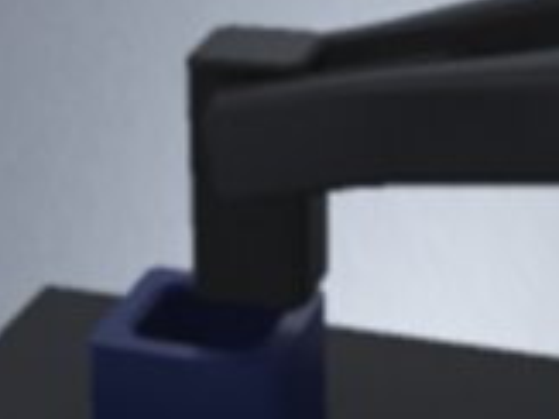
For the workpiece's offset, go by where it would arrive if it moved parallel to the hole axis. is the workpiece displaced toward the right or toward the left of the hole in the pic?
toward the right
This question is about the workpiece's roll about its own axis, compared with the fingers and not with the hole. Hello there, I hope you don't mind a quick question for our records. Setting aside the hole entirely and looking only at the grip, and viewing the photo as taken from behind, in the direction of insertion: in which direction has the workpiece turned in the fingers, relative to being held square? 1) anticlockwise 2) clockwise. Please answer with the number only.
2
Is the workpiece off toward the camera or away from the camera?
toward the camera
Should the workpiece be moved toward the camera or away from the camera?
away from the camera
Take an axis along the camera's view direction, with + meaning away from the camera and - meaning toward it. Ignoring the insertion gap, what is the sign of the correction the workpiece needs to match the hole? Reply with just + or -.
+
